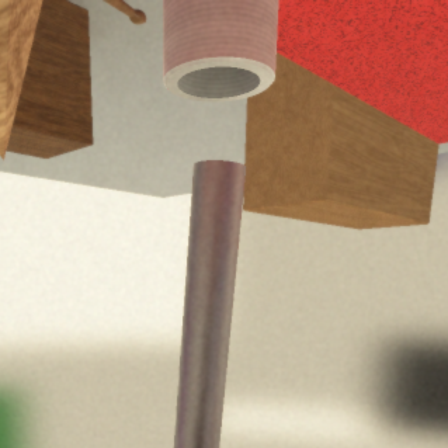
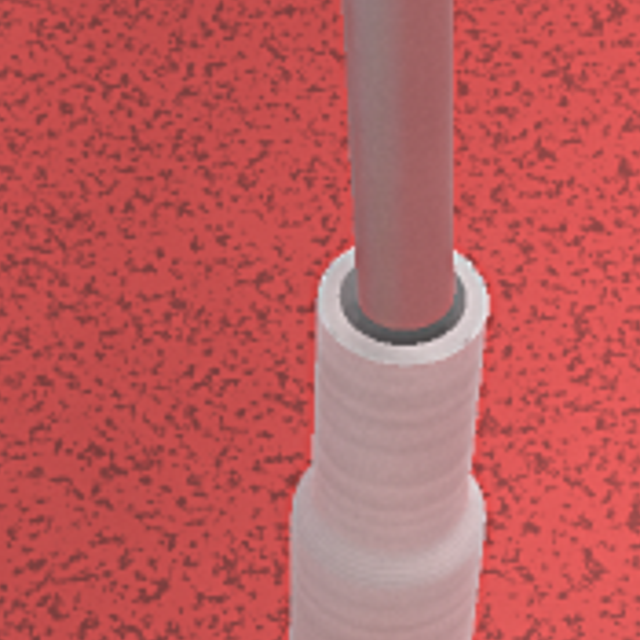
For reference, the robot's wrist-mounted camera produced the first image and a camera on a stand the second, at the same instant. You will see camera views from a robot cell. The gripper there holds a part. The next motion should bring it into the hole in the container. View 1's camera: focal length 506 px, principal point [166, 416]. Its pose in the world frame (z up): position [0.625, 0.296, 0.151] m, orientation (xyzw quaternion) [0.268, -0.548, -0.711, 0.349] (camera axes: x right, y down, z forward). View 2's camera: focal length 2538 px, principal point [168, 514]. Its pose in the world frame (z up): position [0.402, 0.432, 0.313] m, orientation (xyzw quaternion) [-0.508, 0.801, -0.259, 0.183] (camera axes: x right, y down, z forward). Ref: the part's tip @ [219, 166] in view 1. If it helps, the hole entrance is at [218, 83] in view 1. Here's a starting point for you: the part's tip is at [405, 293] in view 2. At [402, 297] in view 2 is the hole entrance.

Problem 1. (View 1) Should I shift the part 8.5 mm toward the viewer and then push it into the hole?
No. Tilt the part's rear end 4 deg to the right, pivoting on its leading end. Then make that move, and slide it straight in.
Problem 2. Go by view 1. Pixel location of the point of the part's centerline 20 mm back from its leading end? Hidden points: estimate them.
[210, 283]
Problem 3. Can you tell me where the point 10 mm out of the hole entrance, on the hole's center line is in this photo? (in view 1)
[217, 154]
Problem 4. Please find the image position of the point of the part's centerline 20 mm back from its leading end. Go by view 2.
[401, 140]
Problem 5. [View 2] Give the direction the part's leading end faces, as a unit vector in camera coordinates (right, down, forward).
[0.09, 0.61, 0.79]
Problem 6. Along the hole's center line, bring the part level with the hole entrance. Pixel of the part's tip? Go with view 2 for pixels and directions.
[401, 362]
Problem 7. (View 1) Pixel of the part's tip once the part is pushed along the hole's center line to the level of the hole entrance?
[221, 102]
